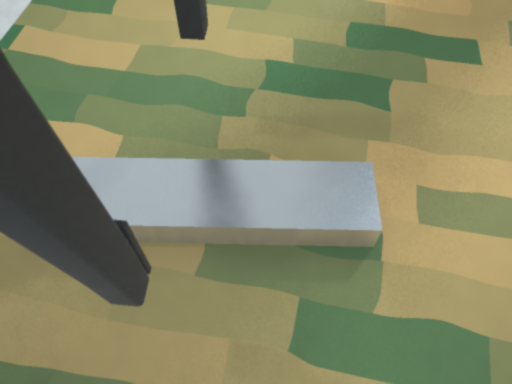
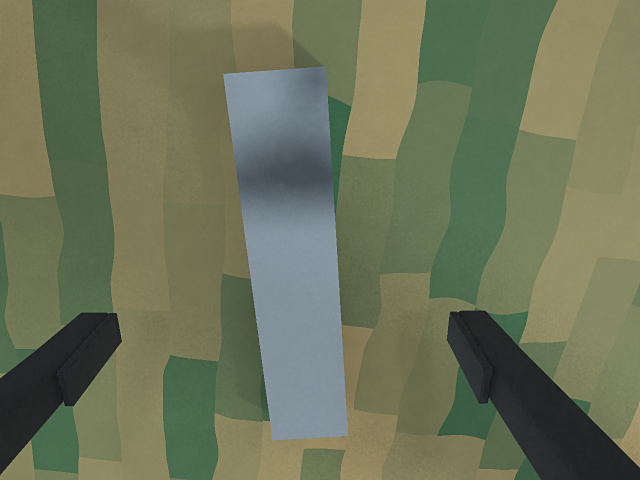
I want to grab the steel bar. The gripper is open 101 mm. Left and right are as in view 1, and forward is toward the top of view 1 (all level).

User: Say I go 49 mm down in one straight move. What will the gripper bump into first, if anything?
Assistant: Nothing
